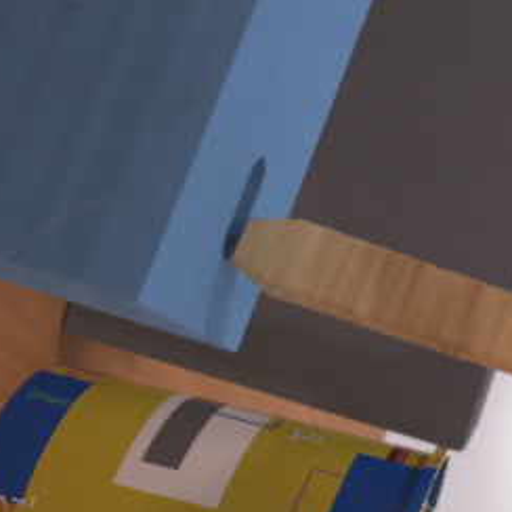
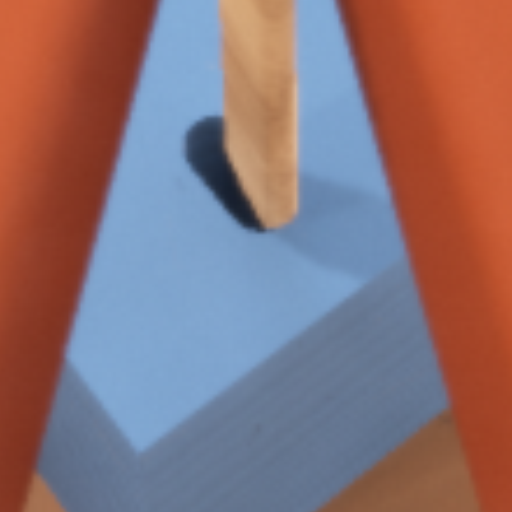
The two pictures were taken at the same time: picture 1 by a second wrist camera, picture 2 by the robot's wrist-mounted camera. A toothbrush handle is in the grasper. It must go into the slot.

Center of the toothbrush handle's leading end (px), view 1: (241, 242)
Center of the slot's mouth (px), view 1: (244, 208)
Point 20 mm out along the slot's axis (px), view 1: (449, 280)
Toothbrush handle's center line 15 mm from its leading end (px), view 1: (397, 295)
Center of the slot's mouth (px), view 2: (238, 172)
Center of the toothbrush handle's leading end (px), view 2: (262, 199)
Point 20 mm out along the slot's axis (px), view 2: (236, 44)
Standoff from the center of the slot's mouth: 0.9 mm
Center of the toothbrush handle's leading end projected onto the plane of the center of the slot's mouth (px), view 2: (262, 204)
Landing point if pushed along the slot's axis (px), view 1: (232, 238)
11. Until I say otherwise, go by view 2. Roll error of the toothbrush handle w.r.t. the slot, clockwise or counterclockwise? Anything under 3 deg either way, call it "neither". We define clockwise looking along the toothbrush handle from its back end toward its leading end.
Clockwise
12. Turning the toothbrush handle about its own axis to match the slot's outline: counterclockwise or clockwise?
Counterclockwise
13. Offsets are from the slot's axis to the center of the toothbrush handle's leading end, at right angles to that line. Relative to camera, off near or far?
Near
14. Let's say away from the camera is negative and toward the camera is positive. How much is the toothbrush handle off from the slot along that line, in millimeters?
+2.7 mm
